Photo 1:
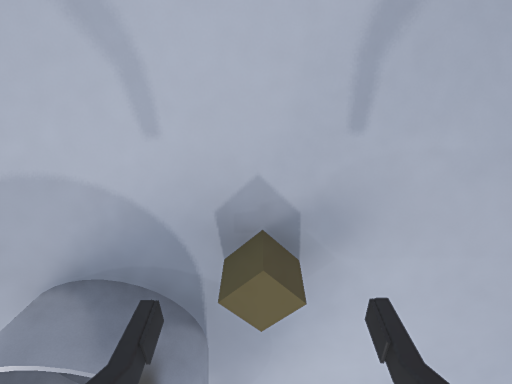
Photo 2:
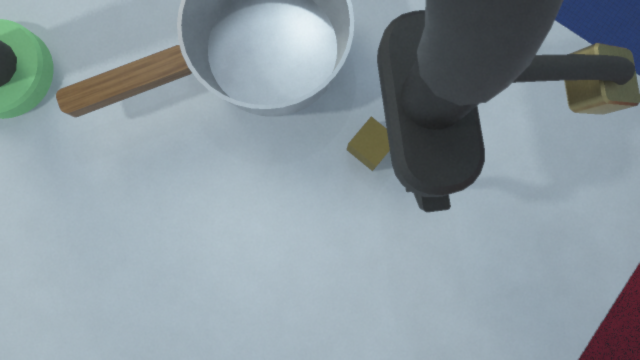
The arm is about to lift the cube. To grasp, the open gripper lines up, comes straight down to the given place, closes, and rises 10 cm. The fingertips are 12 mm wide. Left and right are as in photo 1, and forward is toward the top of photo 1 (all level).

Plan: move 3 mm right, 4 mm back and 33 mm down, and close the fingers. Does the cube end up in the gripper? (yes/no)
no

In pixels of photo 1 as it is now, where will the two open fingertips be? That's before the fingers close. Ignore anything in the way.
(187, 260) and (350, 258)
